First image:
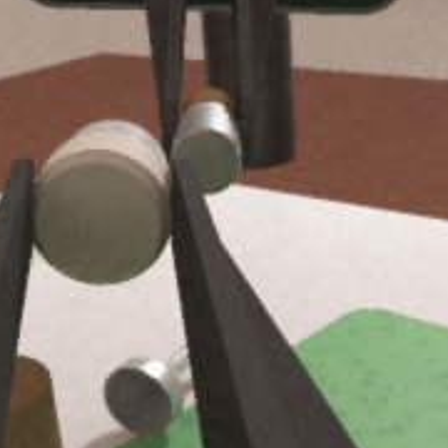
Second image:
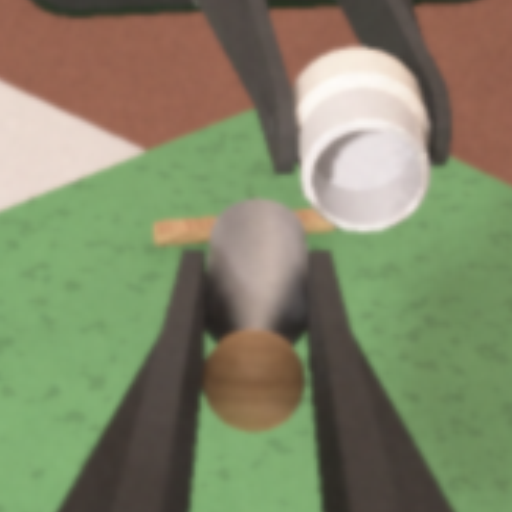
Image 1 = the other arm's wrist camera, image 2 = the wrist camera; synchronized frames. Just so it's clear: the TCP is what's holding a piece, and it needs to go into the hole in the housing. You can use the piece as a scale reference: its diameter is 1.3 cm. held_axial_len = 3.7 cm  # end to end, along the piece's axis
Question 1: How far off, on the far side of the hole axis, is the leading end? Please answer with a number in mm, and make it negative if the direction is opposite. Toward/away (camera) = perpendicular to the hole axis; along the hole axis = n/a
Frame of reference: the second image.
1
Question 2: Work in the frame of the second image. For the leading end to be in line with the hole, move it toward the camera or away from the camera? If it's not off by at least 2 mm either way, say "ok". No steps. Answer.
ok
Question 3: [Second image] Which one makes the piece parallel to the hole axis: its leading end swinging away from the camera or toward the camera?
Toward
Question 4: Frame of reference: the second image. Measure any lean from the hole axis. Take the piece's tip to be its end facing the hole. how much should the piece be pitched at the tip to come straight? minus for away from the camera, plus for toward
+2°
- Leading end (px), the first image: (205, 162)
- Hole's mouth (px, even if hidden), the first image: (113, 172)
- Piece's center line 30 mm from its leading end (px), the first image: (209, 117)
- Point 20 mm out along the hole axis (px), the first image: (124, 140)
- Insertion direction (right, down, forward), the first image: [-0.11, 0.23, -0.97]
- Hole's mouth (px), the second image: (366, 178)
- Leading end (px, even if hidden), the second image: (258, 239)
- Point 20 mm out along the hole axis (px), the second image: (378, 253)
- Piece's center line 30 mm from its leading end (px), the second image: (254, 373)
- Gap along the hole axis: 13 mm
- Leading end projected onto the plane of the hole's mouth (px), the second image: (258, 190)
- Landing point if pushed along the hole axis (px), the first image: (205, 186)
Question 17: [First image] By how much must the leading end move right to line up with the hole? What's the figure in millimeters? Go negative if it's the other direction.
-16
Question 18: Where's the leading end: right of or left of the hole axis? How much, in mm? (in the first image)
Right, 16 mm
